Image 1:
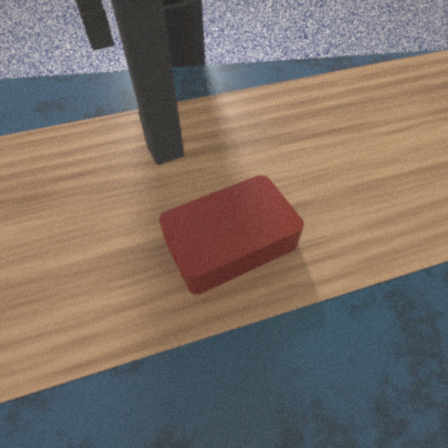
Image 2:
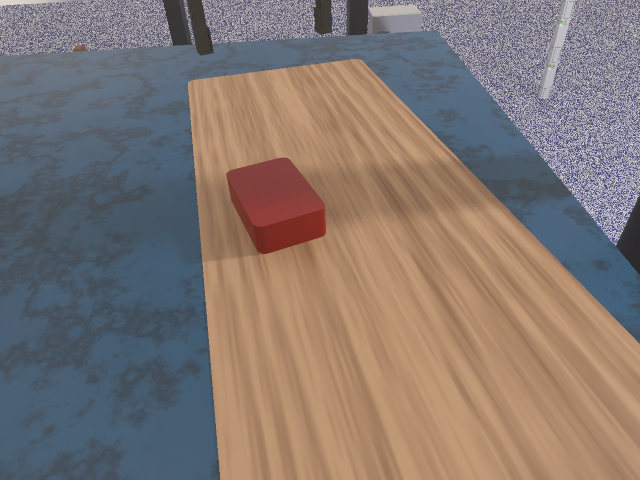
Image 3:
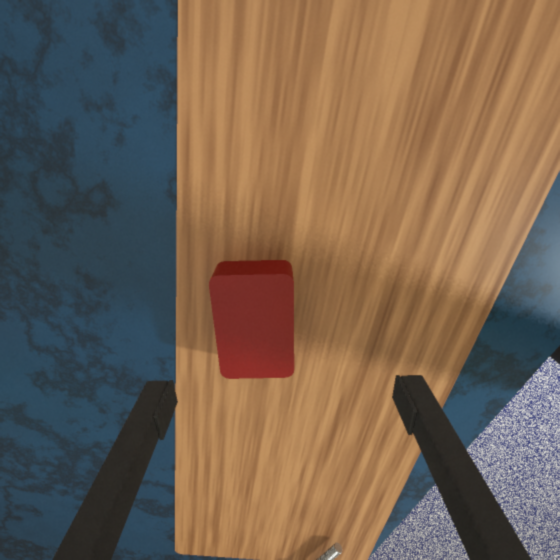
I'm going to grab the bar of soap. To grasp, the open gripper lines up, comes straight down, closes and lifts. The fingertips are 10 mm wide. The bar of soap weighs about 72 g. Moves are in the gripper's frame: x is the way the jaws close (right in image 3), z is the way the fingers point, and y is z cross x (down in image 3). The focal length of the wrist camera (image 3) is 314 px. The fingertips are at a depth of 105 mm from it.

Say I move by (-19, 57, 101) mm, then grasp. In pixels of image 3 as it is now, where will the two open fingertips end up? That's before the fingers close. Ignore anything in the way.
(204, 346) and (308, 343)

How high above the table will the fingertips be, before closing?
10 mm

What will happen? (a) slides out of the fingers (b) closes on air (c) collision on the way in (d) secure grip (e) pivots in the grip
d

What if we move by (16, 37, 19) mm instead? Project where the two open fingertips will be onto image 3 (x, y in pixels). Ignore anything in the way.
(238, 421) and (405, 418)

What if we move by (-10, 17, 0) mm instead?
(156, 426) and (360, 422)

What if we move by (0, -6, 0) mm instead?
(172, 375) and (396, 370)

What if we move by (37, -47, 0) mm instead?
(283, 257) and (552, 251)
